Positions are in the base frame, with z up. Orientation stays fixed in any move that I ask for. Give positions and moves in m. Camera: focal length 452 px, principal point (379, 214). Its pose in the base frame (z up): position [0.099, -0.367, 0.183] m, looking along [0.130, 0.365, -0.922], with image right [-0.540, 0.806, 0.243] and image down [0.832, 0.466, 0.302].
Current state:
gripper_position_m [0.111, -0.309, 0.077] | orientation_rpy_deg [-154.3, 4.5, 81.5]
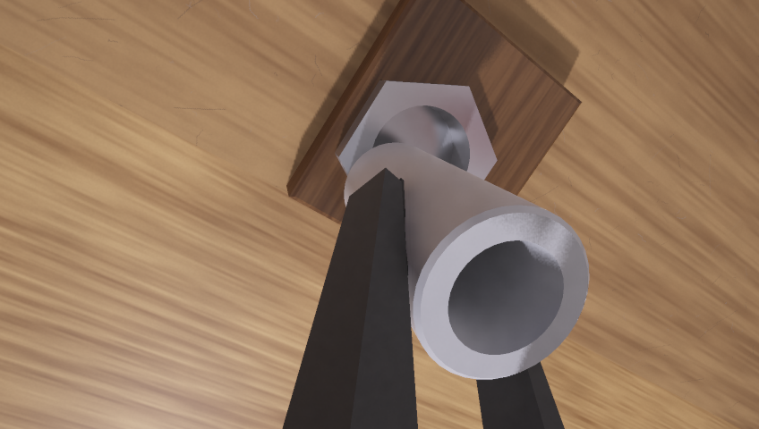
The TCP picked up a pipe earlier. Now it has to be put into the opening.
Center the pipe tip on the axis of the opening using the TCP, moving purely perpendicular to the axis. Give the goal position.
[0.095, -0.307, 0.077]
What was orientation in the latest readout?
[-154.3, 4.5, 81.5]
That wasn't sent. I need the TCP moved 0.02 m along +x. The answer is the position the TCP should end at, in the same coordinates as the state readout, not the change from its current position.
[0.131, -0.309, 0.077]
